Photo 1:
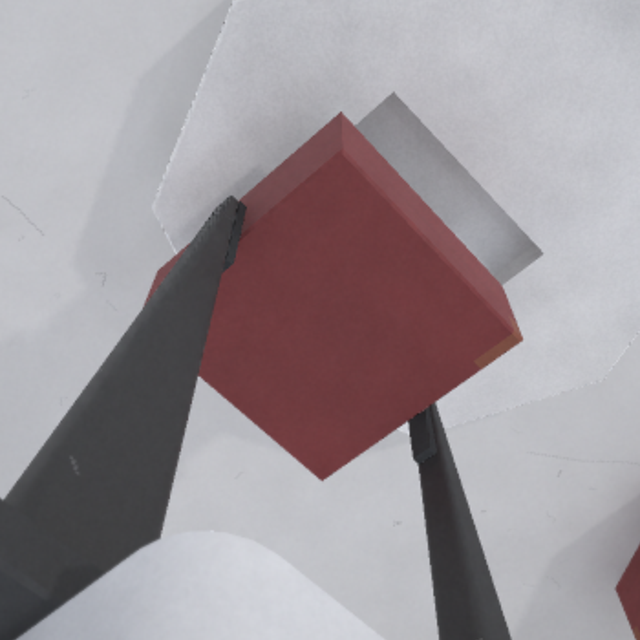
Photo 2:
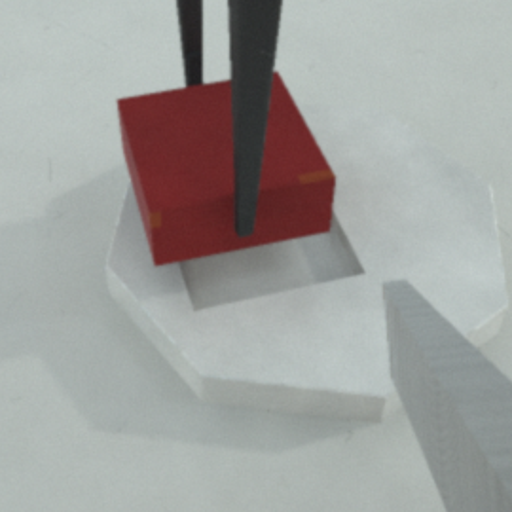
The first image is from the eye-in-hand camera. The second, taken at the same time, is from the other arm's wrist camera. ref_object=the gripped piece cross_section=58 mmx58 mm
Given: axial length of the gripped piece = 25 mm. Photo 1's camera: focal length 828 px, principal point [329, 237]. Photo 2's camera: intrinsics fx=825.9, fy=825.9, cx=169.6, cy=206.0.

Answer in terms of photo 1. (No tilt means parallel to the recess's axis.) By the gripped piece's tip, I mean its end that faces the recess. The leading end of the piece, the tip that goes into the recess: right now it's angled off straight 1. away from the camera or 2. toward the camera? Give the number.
1
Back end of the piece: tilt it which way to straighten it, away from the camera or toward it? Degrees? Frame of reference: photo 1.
Away from the camera, 2°
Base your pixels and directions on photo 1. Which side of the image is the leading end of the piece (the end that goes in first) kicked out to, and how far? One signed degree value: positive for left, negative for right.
-2°
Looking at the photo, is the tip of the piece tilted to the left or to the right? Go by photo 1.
To the right.
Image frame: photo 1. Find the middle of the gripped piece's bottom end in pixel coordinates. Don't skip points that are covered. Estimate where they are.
[331, 277]
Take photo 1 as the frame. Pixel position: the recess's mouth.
[381, 251]
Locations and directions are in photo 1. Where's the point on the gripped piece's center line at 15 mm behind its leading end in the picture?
[331, 309]
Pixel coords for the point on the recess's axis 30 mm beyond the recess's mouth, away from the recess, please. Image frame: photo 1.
[393, 316]
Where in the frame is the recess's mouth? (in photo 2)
[254, 227]
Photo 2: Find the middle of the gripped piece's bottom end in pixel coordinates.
[220, 190]
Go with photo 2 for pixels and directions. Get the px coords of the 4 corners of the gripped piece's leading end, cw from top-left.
[125, 154], [274, 127], [327, 232], [156, 266]
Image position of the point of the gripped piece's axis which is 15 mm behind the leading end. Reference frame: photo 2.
[219, 157]
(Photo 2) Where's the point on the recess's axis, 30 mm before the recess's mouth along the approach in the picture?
[256, 165]
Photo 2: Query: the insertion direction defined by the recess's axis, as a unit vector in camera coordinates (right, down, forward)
[0.04, 0.69, 0.73]
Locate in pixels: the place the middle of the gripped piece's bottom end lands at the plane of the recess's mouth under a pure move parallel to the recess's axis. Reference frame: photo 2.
[220, 215]
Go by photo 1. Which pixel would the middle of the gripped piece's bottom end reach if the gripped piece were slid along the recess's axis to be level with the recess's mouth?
[329, 252]
